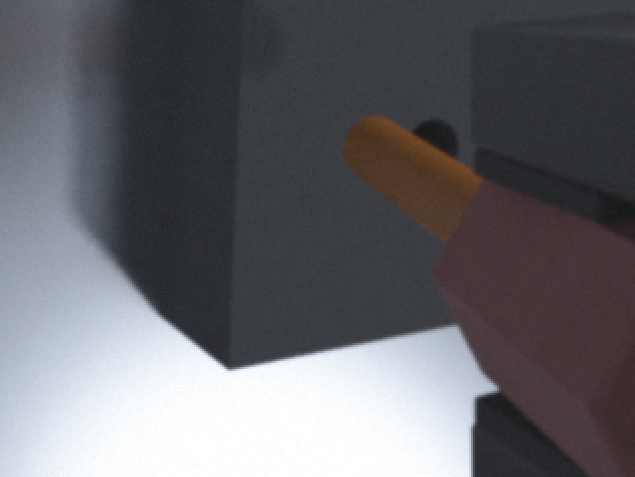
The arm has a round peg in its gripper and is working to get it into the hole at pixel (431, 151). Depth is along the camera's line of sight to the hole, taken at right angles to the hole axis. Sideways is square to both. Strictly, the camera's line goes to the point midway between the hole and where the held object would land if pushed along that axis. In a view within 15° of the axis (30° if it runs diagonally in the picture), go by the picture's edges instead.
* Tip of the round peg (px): [372, 146]
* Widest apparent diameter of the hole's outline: 66 px
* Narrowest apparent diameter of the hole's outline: 53 px
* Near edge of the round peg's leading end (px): [345, 136]
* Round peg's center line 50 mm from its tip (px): [569, 281]
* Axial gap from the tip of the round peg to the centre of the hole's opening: 0.0150 m
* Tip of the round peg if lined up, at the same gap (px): [496, 173]
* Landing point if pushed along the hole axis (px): [313, 124]

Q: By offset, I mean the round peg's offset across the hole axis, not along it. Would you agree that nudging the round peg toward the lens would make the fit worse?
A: Yes

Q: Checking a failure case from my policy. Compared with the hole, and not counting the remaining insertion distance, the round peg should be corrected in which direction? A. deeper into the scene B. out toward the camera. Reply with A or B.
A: A

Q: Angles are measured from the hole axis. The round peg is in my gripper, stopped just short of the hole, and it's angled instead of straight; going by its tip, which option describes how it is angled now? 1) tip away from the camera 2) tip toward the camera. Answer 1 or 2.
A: 1

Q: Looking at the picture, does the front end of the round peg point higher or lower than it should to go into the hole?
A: higher

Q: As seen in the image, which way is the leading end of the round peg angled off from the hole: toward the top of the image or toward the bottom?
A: top
